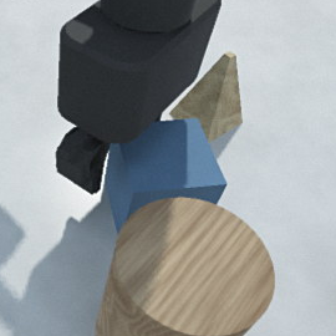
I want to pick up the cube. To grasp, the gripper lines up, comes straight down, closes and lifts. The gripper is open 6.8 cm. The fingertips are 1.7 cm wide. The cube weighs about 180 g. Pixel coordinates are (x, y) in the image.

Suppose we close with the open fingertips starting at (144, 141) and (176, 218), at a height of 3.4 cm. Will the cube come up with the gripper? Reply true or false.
true
